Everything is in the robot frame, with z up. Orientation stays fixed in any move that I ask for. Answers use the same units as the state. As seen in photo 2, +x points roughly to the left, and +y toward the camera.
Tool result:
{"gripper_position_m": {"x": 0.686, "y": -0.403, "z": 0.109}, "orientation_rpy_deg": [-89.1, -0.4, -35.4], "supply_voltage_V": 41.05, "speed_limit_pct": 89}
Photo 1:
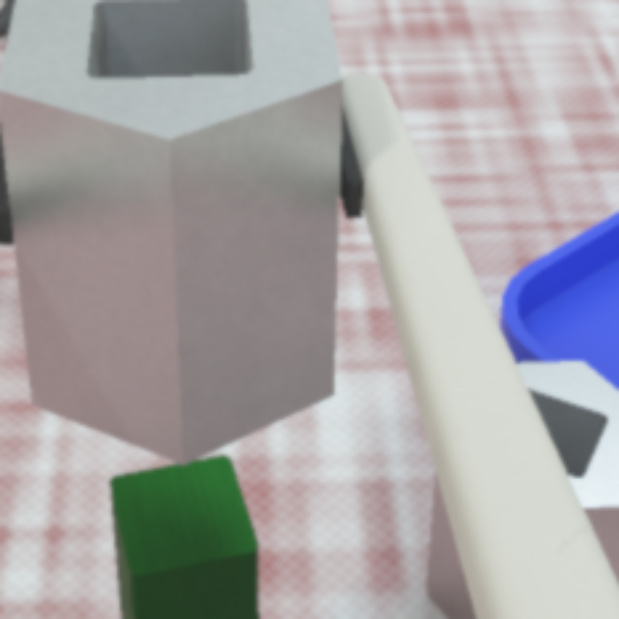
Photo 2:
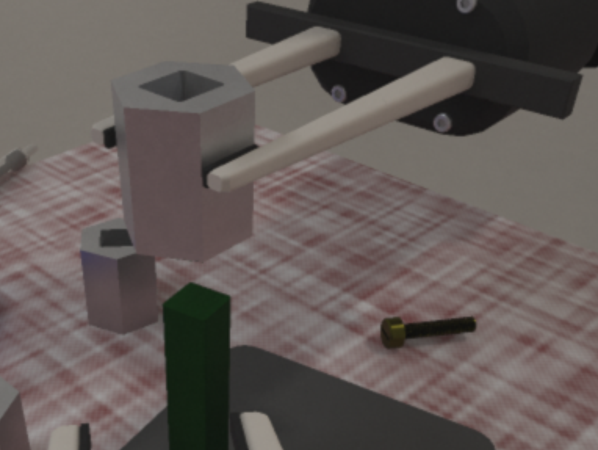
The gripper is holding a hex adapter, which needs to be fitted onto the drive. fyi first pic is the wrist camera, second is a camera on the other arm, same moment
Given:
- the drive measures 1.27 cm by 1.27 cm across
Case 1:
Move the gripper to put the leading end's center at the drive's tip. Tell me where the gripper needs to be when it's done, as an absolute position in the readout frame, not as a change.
{"x": 0.684, "y": -0.404, "z": 0.089}
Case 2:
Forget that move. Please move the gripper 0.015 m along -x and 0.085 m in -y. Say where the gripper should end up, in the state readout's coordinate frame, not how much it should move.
{"x": 0.671, "y": -0.488, "z": 0.109}
